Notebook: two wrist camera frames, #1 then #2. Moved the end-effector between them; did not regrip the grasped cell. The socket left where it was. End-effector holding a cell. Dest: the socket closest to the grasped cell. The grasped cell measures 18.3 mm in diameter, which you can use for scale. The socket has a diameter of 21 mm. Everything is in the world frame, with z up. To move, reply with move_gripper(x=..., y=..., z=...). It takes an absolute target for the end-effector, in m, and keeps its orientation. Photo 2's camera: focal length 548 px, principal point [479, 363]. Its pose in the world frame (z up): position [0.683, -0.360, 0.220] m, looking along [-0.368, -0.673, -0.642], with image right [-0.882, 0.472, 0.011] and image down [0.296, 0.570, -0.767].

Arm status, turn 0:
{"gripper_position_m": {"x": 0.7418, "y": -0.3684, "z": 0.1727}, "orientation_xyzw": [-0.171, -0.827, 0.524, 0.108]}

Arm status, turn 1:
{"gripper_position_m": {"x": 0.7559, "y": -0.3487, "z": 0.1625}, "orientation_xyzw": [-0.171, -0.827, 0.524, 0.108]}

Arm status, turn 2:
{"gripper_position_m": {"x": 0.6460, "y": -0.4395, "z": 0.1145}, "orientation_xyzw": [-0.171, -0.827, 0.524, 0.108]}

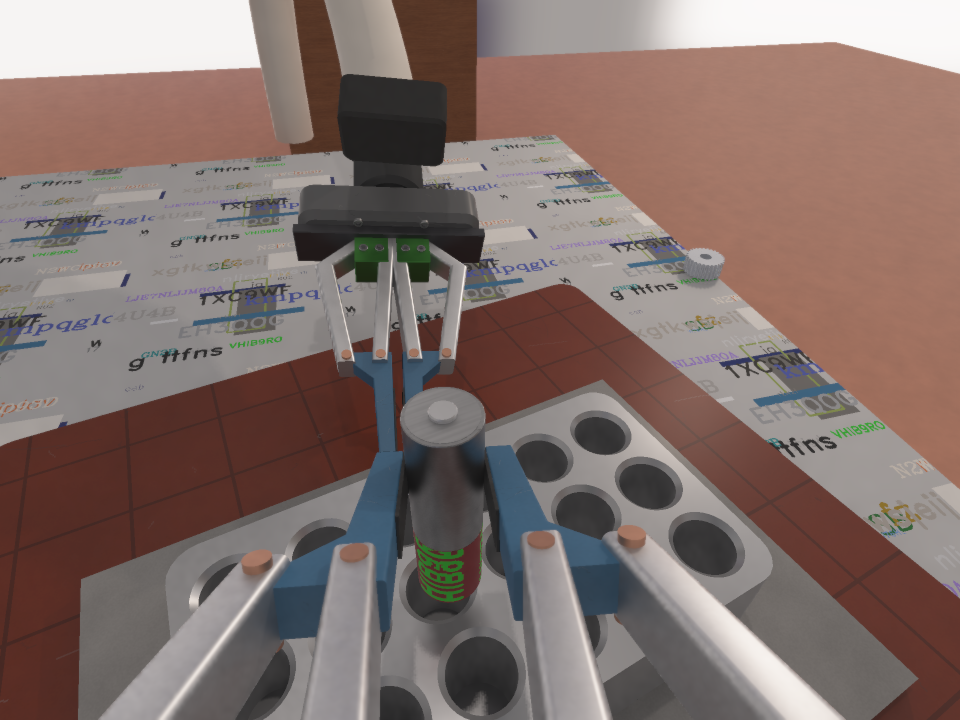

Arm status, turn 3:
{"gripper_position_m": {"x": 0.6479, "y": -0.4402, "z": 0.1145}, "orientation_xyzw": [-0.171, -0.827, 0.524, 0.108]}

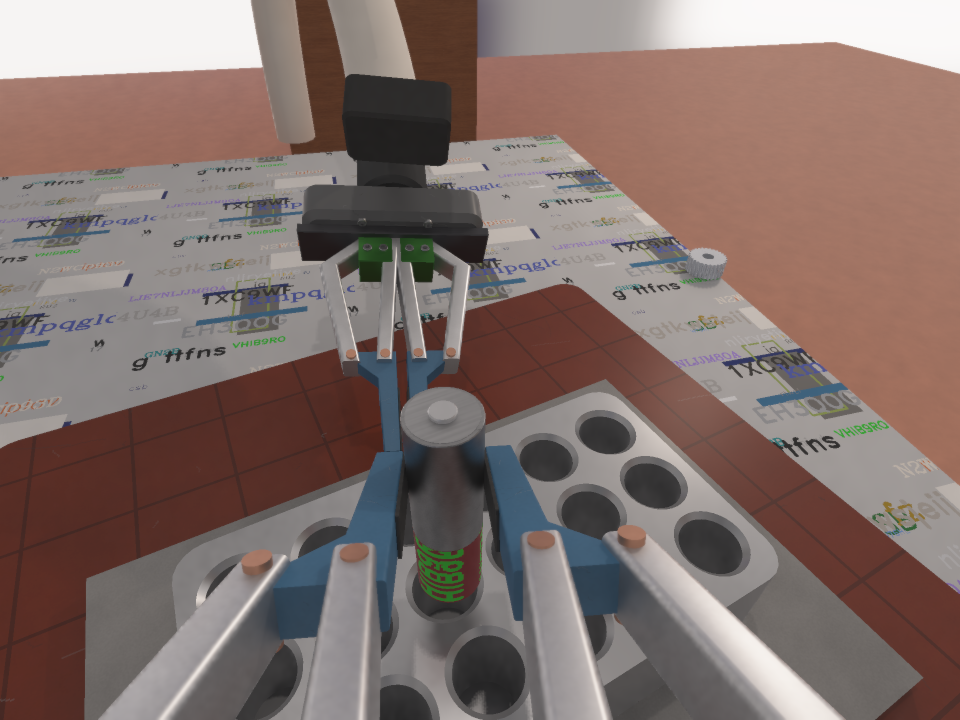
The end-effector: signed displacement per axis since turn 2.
{"x": 0.0019, "y": -0.0007, "z": 0.0000}
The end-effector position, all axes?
{"x": 0.6479, "y": -0.4402, "z": 0.1145}
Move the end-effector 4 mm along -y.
move_gripper(x=0.6479, y=-0.4442, z=0.1145)
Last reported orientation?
[-0.171, -0.827, 0.524, 0.108]
